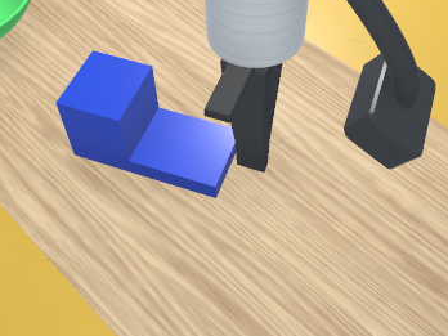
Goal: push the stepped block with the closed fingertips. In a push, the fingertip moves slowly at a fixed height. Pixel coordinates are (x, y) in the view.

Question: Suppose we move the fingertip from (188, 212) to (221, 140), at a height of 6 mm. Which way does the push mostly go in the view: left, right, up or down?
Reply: up

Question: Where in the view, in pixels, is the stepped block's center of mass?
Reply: (131, 121)

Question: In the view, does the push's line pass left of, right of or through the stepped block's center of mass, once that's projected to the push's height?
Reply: Right of it

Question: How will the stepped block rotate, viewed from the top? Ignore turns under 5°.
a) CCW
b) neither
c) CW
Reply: a
